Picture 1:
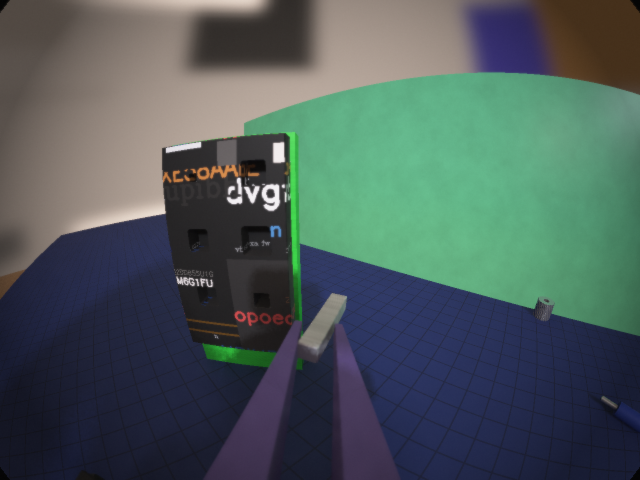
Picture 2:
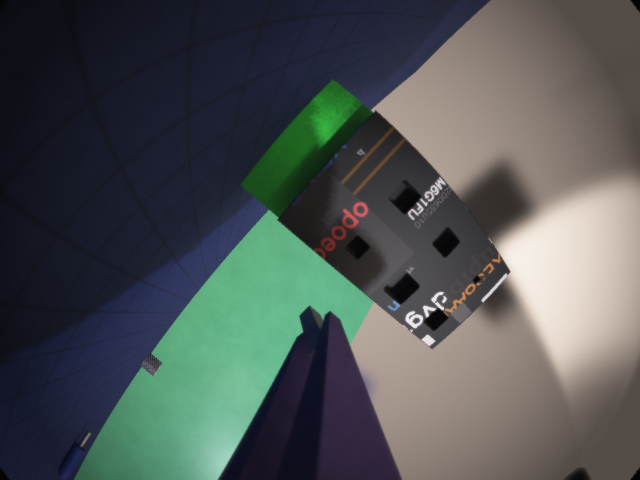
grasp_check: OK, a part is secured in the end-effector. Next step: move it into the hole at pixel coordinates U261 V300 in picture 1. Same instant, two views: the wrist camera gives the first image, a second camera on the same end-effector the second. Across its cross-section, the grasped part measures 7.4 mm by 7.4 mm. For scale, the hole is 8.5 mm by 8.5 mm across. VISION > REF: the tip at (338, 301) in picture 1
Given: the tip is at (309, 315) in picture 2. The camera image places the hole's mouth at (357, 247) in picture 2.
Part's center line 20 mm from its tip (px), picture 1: (324, 325)
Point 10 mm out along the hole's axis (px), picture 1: (256, 311)
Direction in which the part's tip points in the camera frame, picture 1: [0.34, -0.25, 0.91]
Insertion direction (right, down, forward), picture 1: [0.04, -0.27, 0.96]
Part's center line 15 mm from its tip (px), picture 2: (314, 327)
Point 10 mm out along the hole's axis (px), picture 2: (360, 254)
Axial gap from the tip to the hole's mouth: 6.5 mm
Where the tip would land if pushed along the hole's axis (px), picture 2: (310, 308)
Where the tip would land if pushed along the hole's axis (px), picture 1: (338, 294)

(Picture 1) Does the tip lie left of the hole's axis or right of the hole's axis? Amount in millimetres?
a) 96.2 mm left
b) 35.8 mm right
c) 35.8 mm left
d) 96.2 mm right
b

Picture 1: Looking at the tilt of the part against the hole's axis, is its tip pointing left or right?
Right

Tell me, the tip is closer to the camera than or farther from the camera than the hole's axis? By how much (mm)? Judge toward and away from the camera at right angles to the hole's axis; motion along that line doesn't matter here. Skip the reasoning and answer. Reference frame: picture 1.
13.7 mm closer
